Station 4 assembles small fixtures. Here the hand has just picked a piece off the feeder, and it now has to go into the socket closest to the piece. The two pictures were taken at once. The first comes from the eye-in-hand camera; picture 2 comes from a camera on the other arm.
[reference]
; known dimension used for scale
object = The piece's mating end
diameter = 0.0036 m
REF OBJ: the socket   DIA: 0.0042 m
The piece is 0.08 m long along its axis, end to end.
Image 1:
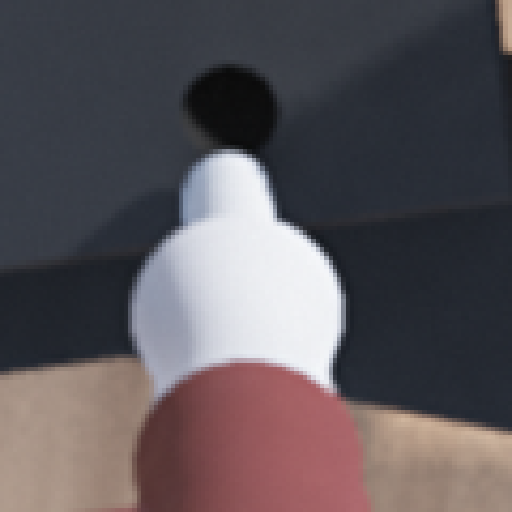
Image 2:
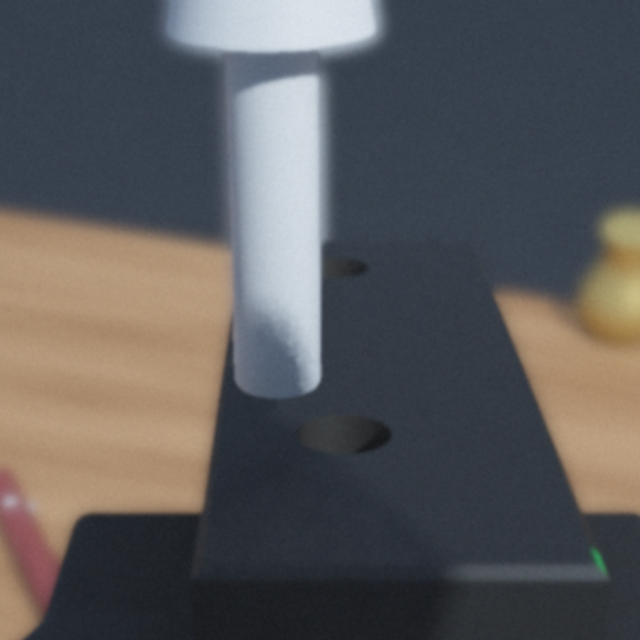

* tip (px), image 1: [226, 194]
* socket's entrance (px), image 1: [229, 112]
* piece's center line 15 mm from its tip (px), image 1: [236, 321]
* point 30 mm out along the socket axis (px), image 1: [217, 370]
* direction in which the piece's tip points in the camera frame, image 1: [-0.01, -0.46, 0.89]
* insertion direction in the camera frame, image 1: [0.03, -0.46, 0.89]
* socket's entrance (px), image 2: [343, 433]
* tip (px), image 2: [277, 381]
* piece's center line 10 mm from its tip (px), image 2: [273, 147]
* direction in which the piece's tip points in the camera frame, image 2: [0.01, 0.88, 0.47]
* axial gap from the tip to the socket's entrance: 2.2 mm
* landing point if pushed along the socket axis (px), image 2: [278, 428]
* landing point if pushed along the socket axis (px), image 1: [227, 178]
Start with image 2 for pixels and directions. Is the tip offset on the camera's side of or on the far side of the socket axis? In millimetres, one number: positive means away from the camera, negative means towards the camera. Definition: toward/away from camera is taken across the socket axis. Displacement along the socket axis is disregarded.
0.5
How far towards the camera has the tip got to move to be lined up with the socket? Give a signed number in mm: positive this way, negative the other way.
0.5
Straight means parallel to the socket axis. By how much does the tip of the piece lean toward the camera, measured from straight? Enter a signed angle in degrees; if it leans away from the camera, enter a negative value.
-2°
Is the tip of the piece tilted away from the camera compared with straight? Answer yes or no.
yes
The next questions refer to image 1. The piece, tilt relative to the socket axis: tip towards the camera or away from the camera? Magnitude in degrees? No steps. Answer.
0°
